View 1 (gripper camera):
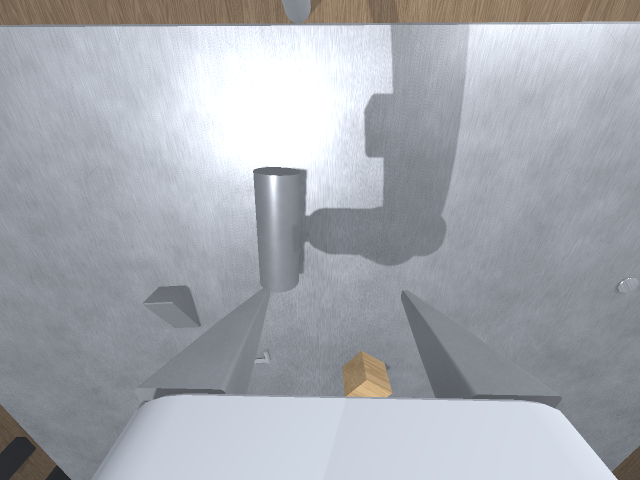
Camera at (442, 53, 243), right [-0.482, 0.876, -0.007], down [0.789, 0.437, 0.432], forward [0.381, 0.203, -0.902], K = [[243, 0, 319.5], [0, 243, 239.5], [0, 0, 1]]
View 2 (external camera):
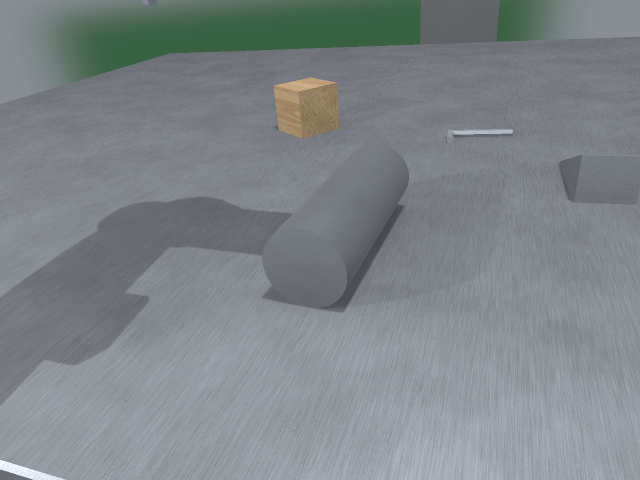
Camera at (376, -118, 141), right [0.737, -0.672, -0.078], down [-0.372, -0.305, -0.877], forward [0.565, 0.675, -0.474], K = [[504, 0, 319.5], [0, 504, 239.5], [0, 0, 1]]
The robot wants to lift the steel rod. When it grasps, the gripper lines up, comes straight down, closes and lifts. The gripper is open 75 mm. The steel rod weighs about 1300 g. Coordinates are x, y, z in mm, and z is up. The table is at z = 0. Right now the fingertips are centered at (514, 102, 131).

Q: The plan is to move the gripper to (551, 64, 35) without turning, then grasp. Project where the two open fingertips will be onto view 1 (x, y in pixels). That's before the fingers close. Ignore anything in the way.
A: (236, 239) and (315, 241)

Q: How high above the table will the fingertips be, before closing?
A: 35 mm

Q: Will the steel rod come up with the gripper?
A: No.

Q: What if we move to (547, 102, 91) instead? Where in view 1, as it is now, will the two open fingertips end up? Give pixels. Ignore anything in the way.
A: (262, 289) and (359, 291)

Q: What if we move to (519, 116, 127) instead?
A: (288, 301) and (412, 304)

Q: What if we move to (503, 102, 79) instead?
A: (289, 236) and (390, 238)

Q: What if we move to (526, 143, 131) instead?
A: (322, 330) and (443, 332)

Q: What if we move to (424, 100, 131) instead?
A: (351, 139) and (526, 143)

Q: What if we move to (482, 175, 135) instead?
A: (410, 305) and (542, 308)

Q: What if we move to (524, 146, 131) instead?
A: (328, 329) and (449, 331)

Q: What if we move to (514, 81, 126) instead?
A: (237, 270) and (369, 273)
